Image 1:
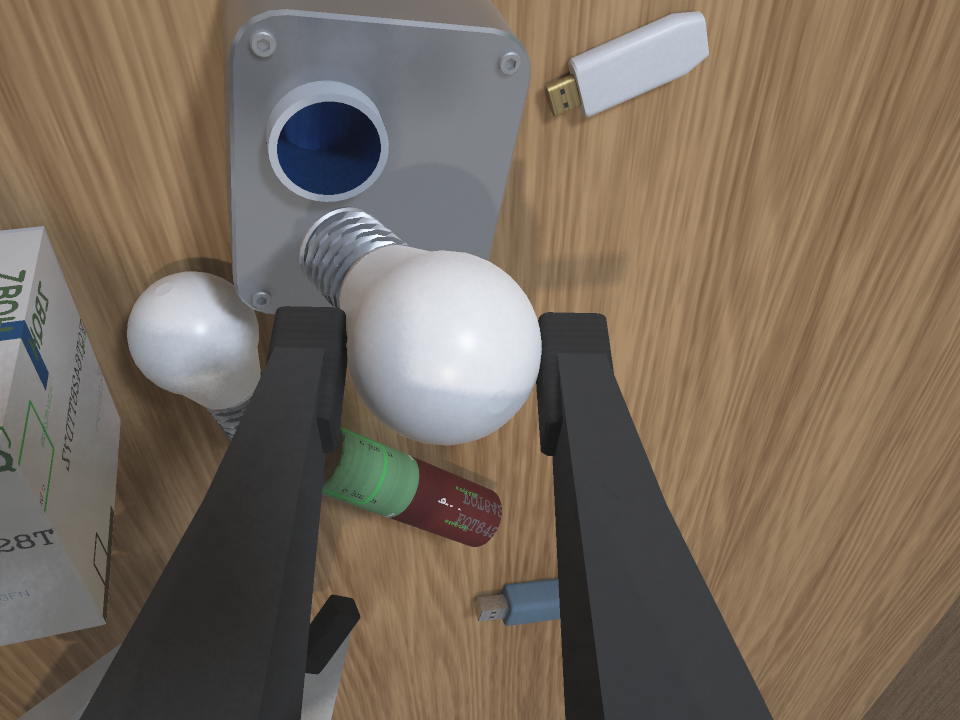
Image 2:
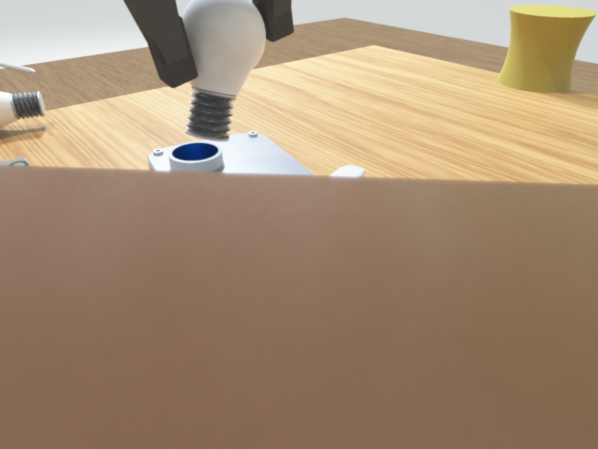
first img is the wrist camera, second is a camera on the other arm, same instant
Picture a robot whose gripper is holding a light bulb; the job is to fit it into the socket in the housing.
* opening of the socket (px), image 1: (329, 150)
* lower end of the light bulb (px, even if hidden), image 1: (340, 247)
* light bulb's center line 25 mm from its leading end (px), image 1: (409, 314)
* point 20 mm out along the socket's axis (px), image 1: (345, 211)
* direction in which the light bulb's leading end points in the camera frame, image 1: [-0.56, -0.52, 0.64]
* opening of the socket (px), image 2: (195, 151)
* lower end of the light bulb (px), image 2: (206, 137)
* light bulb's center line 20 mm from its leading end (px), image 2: (215, 81)
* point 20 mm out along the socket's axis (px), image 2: (189, 102)
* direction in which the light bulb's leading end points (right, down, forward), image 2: [-0.21, 0.94, 0.27]
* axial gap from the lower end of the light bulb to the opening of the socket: 11 mm
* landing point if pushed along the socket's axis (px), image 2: (209, 163)
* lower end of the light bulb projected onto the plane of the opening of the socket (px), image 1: (332, 215)
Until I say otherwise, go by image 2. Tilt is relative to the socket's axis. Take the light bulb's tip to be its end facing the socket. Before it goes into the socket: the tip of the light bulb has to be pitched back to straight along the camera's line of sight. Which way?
Away from the lens
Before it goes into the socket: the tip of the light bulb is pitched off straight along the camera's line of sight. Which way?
Toward the lens
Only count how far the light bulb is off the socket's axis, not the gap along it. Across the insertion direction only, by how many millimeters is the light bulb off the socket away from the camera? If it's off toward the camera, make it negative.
-13 mm
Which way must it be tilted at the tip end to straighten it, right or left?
right
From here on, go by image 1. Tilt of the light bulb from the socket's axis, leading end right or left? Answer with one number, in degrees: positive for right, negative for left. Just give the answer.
-19.6
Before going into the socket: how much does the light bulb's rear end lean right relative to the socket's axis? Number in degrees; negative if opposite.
19.6
